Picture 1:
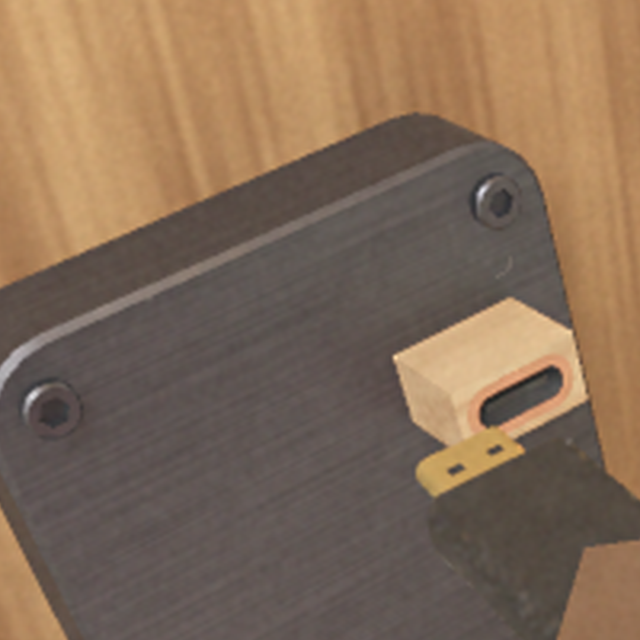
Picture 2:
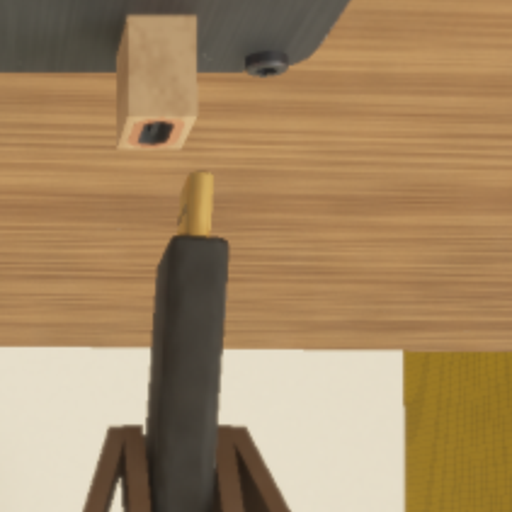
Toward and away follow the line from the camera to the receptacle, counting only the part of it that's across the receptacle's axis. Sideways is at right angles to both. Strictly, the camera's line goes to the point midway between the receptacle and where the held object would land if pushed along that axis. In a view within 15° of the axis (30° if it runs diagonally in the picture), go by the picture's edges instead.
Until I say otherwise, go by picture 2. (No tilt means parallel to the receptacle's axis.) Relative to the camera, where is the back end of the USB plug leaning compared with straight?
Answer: Toward the camera

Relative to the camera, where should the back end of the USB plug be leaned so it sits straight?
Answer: Away from the camera

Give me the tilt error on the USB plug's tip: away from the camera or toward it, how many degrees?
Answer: Away from the camera, 3°

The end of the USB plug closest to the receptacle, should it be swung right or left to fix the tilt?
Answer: It should be swung left.

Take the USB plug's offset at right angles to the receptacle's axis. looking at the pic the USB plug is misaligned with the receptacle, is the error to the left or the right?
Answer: to the right

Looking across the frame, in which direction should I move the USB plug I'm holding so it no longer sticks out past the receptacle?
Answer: To the left.

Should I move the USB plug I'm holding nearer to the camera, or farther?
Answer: I should move it farther.

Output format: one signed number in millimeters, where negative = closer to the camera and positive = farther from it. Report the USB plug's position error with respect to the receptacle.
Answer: -10.0

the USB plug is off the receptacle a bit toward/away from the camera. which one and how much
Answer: toward, 10.0 mm
